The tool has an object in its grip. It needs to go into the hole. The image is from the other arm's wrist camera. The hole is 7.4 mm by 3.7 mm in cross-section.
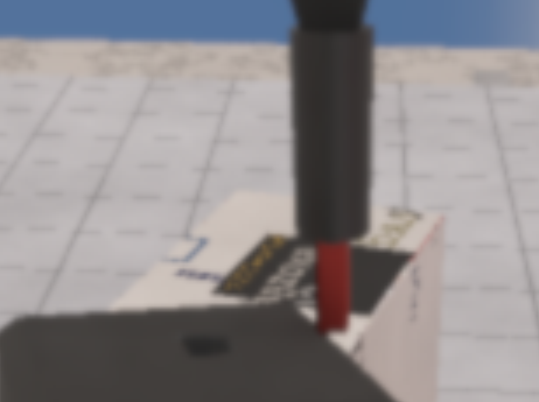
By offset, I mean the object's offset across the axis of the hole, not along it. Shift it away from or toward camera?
Toward
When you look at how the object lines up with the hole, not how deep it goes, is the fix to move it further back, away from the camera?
No
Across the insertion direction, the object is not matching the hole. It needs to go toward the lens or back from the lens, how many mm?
Toward the lens, 5.0 mm.
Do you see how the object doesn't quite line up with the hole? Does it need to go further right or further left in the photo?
It needs to go further left.
